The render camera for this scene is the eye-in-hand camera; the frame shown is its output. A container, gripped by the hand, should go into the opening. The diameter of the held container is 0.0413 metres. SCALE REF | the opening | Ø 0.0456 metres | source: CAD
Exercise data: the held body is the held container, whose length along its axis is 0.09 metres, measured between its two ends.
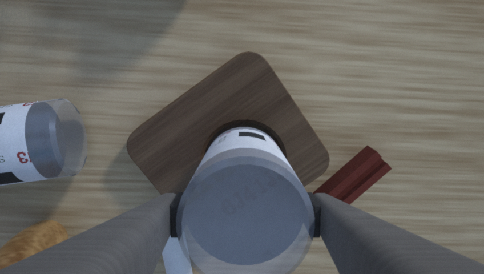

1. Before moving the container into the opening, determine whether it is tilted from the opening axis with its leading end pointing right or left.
Right
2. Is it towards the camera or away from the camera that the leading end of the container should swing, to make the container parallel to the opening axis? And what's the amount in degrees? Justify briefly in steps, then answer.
If it were straight, the container would be seen about 18° from end-on
It's seen about 12° from end-on
Its back end leans 18 - 12 = 6° towards the camera, so its leading end points away from the camera
=> 6° towards
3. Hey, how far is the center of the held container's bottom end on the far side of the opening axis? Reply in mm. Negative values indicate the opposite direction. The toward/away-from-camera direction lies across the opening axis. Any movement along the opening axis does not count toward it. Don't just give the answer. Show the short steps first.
Leading end at (243, 164), opening at (243, 162)
Gap along the axis ≈ 12.3 mm
Pushed straight in, it lands at (242, 158)
Its miss has a component of 4.2 px towards the camera
Scale that way ≈ 1.69 px/mm
Offset = 4.2 / 1.69 = 2.5 mm
=> -2.5
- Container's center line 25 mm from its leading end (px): (244, 175)
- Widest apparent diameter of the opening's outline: 80 px
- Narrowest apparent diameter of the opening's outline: 76 px
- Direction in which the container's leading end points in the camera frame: [0.00, -0.13, 0.99]
